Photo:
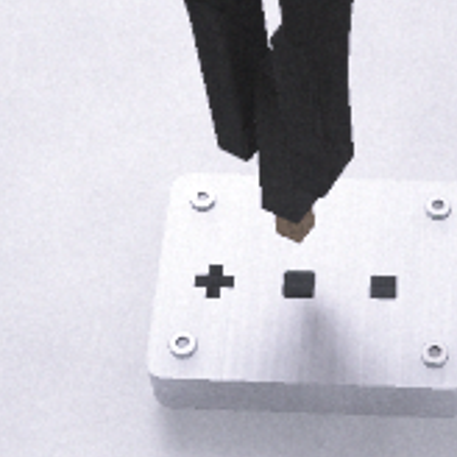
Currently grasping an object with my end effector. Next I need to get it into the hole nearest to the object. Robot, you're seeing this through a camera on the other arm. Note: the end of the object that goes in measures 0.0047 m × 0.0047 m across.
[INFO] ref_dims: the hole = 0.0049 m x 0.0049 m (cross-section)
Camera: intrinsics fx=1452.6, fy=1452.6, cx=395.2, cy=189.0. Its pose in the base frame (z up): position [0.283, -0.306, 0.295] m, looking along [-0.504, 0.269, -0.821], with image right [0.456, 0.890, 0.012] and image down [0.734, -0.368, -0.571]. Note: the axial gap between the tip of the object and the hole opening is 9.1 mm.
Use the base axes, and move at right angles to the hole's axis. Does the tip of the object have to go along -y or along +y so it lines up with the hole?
-y
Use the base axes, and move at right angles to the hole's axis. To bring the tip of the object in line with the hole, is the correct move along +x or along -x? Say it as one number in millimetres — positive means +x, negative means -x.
3.9
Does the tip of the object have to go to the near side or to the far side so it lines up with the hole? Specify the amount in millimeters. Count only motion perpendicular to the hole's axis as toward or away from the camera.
4.2 mm to the near side
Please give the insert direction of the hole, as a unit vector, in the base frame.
[0.00, 0.00, -1.00]
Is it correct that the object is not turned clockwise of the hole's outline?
No
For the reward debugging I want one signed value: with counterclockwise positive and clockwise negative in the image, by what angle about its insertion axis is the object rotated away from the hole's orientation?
-28°
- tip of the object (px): [295, 229]
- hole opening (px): [298, 284]
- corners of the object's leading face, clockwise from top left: [291, 215], [314, 226], [299, 244], [277, 233]
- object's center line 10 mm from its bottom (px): [291, 187]
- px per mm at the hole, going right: 6.3
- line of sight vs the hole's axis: 31°
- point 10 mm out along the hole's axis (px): [296, 250]
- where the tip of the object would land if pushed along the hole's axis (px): [298, 261]
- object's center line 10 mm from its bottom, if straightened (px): [292, 193]
